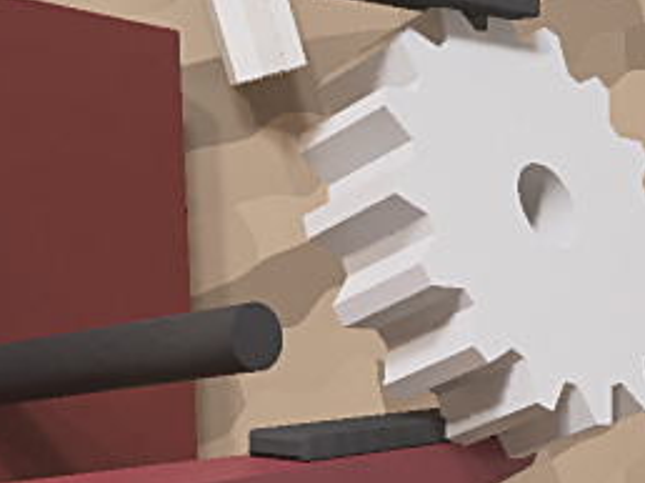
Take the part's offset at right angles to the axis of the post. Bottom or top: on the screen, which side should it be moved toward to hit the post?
bottom
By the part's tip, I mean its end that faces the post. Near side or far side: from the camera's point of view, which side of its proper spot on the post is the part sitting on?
Near side
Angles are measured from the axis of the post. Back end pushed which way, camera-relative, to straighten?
Toward the camera.
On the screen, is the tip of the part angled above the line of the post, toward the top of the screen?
No
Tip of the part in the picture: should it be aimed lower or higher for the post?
higher
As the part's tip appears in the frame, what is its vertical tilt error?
Tip tilted down
